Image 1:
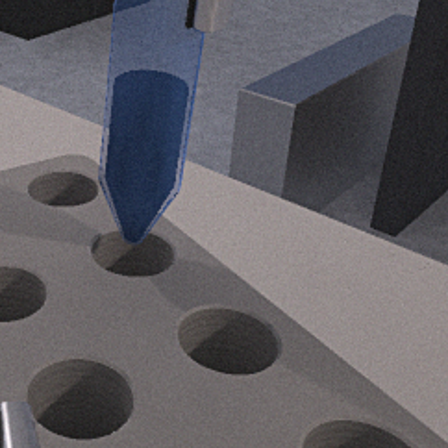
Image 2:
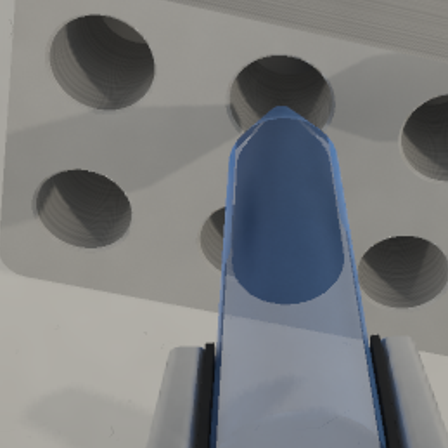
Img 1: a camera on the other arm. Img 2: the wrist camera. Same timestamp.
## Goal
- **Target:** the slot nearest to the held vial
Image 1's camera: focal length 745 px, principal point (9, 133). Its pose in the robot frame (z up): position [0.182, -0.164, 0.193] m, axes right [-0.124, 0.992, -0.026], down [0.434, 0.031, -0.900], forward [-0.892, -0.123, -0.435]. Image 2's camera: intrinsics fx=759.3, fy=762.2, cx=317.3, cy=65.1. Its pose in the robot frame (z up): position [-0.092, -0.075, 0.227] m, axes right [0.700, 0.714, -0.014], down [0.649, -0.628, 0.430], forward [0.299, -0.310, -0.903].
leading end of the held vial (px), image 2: (281, 116)
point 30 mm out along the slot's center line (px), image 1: (136, 172)
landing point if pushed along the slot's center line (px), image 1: (131, 251)
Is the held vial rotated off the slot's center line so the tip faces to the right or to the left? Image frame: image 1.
left
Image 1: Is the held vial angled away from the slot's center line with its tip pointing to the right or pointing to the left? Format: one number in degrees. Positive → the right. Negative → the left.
-3
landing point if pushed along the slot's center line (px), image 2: (282, 106)
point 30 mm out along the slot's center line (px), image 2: (272, 165)
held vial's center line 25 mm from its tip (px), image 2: (283, 169)
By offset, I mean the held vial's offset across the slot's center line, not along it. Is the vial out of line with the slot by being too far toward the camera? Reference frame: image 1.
Yes
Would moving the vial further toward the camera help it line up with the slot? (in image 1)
No
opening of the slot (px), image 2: (280, 103)
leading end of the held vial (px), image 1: (132, 238)
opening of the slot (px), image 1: (132, 250)
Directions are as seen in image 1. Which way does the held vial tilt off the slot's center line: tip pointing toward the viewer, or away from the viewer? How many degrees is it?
4° away
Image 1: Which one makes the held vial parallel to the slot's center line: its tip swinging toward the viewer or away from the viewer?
toward
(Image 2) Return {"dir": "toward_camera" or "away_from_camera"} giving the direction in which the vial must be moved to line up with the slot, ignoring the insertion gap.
{"dir": "toward_camera"}
